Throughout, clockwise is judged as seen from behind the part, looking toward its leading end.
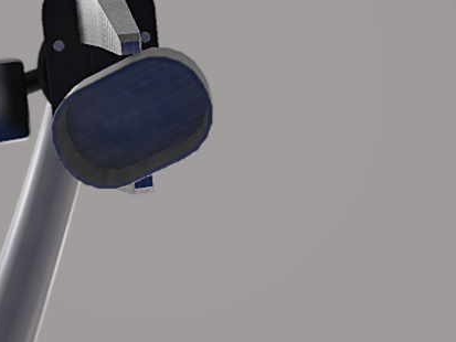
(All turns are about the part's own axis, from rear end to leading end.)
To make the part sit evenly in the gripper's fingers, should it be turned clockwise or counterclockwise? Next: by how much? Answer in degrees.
Counterclockwise, 22°
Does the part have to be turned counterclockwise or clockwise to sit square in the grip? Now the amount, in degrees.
Counterclockwise, 22°
